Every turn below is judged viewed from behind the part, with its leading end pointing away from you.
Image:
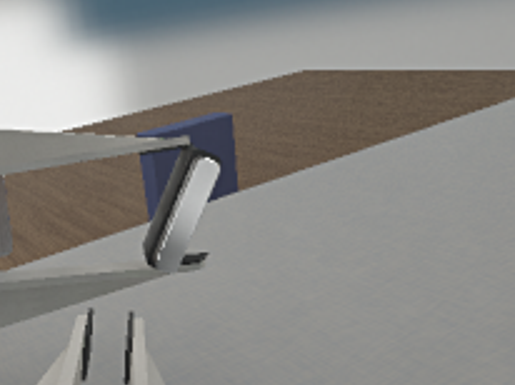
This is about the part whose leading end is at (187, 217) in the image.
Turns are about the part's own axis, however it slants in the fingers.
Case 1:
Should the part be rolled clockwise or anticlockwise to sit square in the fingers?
Clockwise

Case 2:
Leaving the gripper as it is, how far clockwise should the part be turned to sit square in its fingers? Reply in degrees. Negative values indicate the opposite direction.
31
